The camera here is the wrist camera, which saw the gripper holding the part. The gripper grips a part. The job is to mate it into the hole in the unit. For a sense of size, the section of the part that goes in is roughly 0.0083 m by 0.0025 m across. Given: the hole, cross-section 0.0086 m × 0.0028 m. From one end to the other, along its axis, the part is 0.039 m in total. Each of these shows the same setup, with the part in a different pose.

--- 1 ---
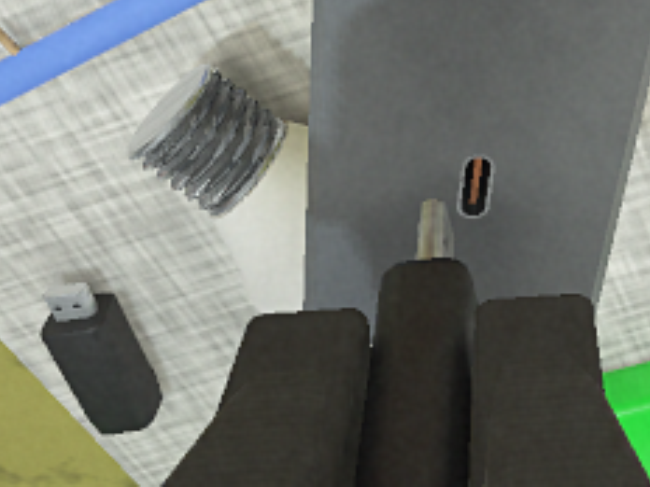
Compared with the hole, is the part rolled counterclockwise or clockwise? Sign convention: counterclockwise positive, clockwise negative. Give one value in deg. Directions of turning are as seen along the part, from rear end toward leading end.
13.3
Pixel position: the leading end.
(438, 220)
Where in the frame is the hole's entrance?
(475, 186)

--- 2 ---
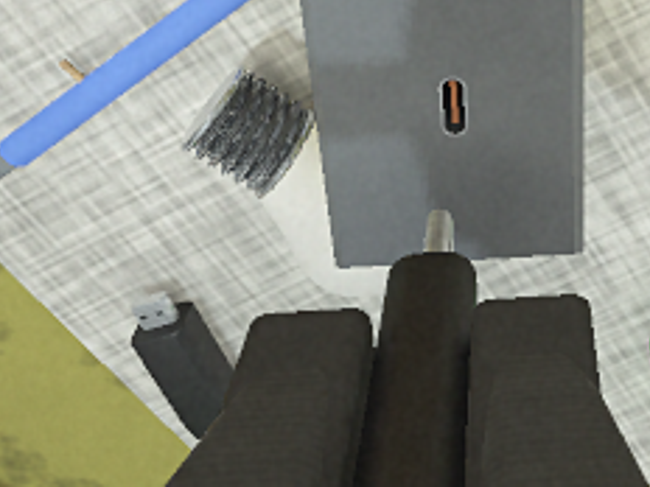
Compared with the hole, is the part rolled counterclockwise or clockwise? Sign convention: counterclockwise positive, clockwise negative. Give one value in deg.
0.0
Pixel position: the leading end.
(441, 238)
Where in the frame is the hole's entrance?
(453, 106)

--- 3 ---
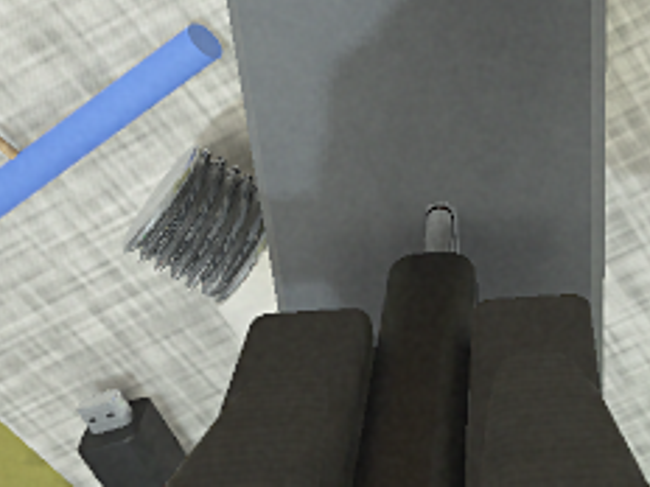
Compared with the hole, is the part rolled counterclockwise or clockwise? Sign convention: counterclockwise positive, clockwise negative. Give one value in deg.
0.0
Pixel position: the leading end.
(441, 238)
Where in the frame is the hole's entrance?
(441, 237)

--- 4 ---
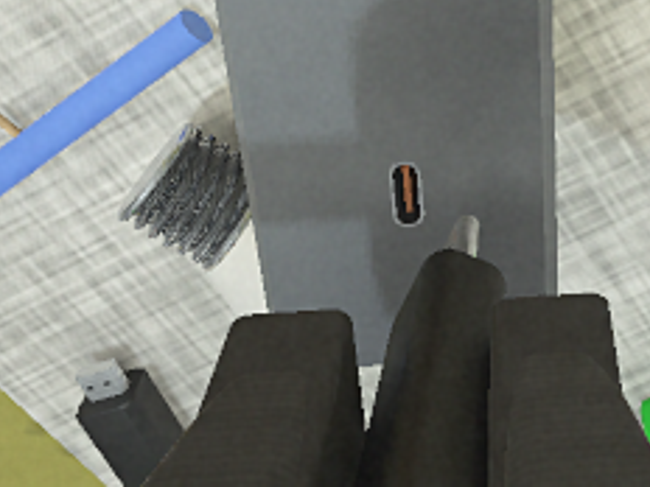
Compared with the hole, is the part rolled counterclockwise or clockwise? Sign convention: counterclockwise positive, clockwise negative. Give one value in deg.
-25.5
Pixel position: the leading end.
(457, 244)
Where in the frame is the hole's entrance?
(406, 194)

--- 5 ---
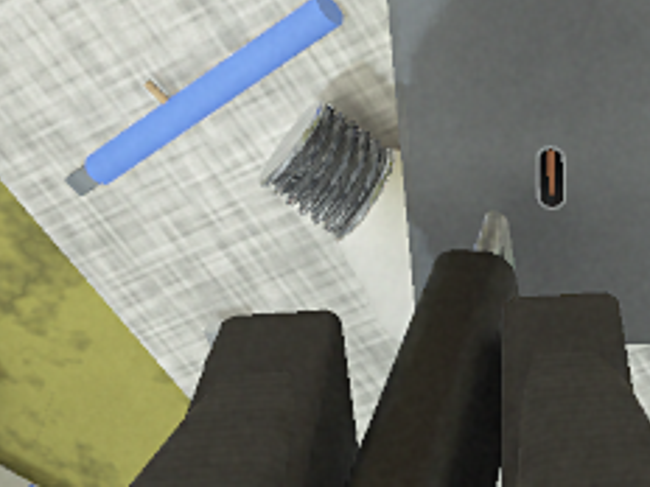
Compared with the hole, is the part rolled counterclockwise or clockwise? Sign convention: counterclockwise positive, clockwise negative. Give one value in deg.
6.0
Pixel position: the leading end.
(500, 242)
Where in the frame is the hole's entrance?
(551, 178)
